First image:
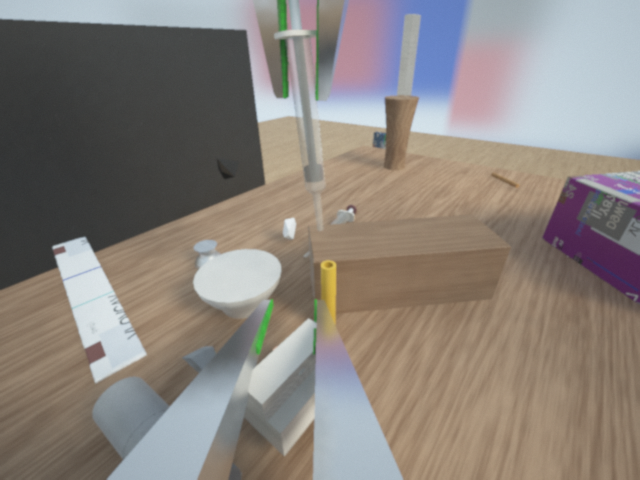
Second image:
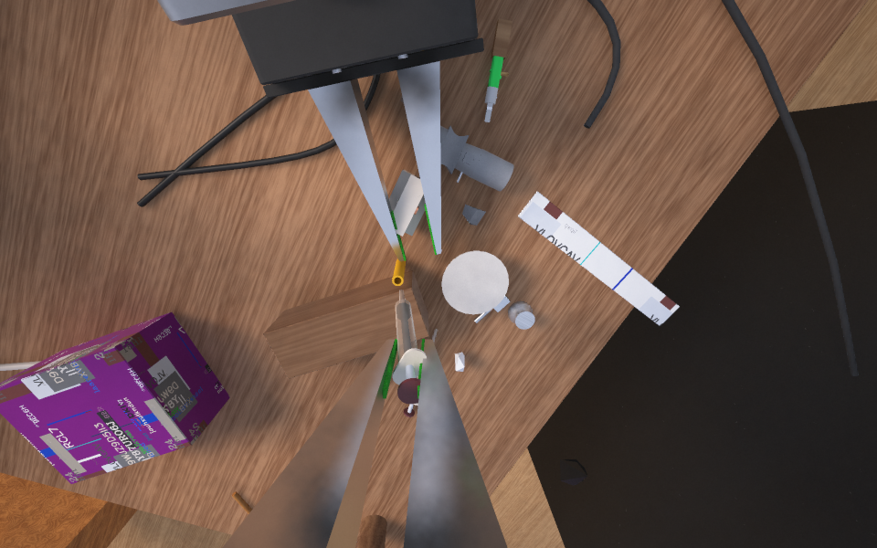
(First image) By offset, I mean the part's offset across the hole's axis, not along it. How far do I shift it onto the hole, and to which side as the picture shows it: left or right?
3.6 mm to the right

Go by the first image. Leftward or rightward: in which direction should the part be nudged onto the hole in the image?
Rightward

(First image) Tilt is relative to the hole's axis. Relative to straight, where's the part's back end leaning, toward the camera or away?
It's leaning away from the camera.

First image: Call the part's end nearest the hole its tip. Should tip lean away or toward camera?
away

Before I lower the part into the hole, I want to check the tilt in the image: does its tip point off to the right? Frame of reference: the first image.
Yes

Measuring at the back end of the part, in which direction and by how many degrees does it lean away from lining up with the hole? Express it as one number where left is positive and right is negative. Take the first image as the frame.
+5°
